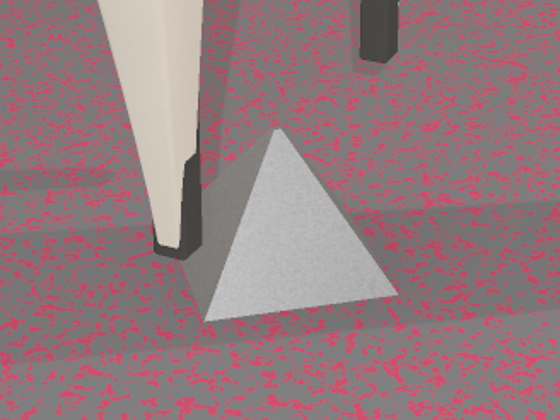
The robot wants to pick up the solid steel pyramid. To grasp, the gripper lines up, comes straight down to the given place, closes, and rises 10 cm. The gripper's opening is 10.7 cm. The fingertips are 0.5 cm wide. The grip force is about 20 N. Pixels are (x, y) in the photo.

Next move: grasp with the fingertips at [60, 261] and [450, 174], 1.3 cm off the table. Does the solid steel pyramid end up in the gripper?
No.
